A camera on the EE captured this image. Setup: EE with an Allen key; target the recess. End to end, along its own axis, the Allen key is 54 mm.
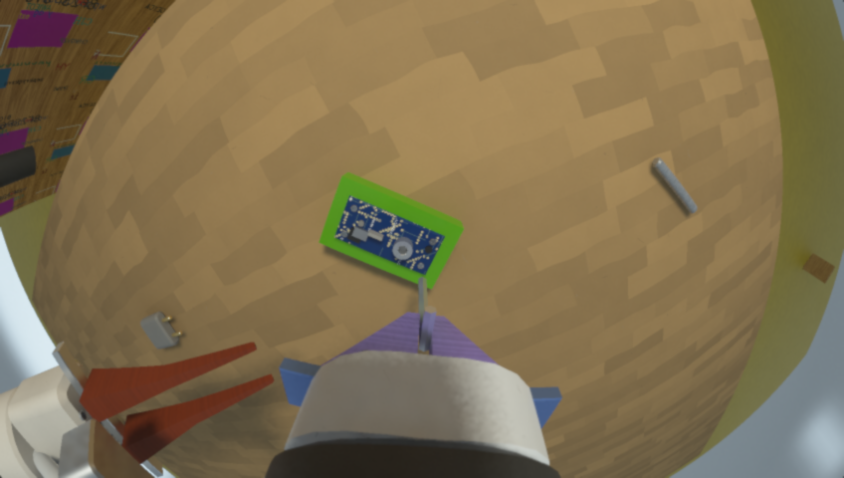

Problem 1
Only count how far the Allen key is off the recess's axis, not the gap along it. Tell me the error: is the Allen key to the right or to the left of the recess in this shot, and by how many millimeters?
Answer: To the right, 12.4 millimeters
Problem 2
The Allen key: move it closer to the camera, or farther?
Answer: Closer
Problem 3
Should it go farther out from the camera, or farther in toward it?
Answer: Farther in toward the camera, 12.5 mm.
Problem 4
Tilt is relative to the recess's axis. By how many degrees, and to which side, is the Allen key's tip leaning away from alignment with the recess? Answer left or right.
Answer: 2 degrees, left
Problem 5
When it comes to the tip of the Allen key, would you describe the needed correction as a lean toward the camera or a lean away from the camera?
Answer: Away
